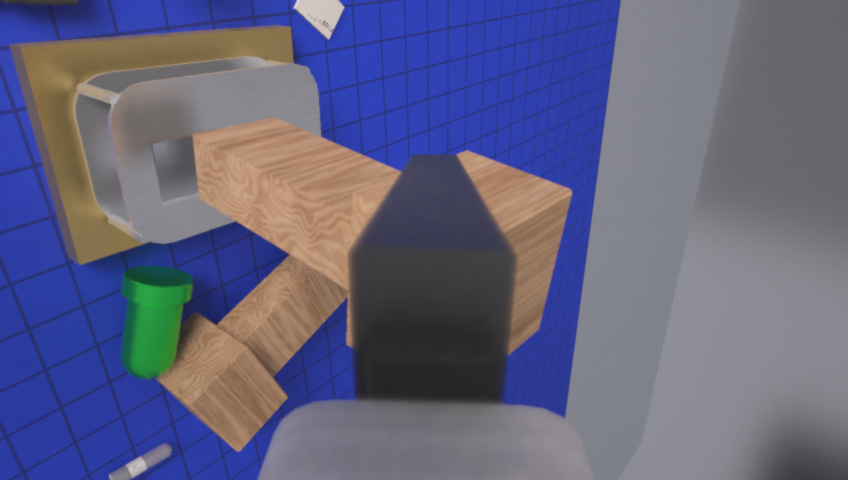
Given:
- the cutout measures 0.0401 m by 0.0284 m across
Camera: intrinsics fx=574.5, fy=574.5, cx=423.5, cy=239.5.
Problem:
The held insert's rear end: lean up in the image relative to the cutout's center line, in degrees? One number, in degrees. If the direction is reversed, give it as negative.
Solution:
-5
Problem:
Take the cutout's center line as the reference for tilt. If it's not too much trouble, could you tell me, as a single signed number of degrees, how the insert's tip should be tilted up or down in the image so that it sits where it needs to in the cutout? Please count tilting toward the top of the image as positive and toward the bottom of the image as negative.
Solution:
-5°
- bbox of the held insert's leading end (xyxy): [192, 117, 276, 198]
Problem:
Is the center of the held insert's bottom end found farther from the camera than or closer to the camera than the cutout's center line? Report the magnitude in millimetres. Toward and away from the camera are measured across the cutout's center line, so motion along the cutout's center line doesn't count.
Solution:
closer, 6.5 mm
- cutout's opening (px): (199, 164)
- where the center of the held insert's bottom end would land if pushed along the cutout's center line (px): (194, 141)
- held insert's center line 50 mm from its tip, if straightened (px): (314, 183)
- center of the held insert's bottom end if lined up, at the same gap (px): (242, 181)
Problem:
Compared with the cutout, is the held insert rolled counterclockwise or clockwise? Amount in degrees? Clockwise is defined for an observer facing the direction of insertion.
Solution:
0°
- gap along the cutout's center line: 34.9 mm
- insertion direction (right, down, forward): [-0.77, -0.29, 0.57]
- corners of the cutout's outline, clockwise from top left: (153, 144), (232, 127), (239, 182), (164, 204)
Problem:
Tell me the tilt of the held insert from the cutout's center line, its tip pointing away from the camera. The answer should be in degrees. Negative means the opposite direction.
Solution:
-3
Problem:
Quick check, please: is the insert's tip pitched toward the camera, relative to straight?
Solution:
Yes
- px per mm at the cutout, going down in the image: 2.1
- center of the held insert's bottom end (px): (238, 156)
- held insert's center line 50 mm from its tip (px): (314, 196)
